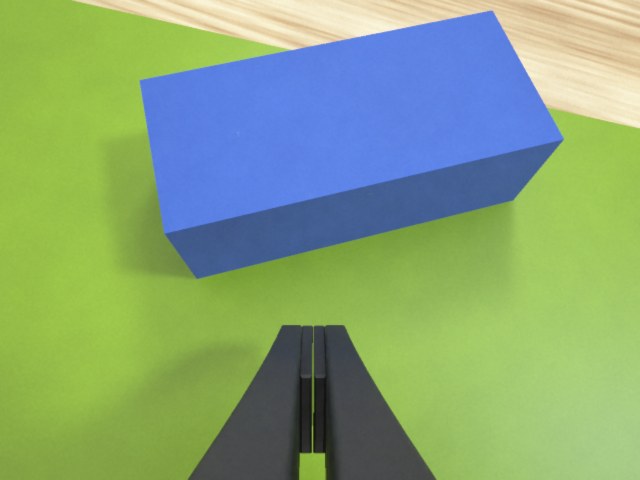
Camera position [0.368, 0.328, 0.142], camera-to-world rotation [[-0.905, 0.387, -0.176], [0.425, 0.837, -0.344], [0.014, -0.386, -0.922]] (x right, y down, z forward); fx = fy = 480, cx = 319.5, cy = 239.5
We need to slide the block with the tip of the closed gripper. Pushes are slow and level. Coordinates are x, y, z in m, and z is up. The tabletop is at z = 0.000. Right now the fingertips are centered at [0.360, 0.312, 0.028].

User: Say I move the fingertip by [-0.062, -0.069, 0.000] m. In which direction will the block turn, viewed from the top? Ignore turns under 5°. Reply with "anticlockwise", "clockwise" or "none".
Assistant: anticlockwise

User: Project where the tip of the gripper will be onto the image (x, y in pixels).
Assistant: [402, 63]

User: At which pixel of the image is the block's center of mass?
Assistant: [343, 145]

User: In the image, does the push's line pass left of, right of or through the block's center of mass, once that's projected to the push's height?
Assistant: Right of it

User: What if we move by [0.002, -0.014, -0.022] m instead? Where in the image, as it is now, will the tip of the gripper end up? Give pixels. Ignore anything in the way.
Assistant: [285, 329]
